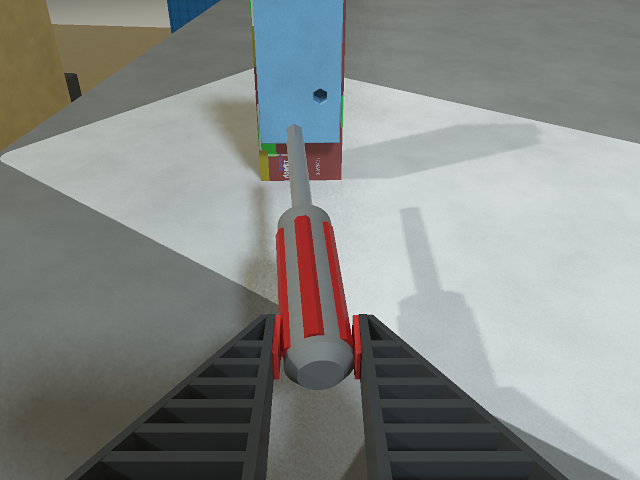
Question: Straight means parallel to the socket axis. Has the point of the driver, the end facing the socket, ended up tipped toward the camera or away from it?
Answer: Toward the camera

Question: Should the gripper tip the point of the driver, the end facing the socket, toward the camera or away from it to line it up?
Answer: Away from it

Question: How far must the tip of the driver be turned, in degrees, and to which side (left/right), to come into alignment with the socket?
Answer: 3 degrees, right

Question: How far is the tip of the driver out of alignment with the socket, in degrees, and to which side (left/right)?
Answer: 3 degrees, left

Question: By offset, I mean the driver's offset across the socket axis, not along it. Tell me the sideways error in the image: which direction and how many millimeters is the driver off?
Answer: Left, 12.2 mm

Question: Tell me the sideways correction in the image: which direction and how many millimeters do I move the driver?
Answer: Right, 12.2 mm
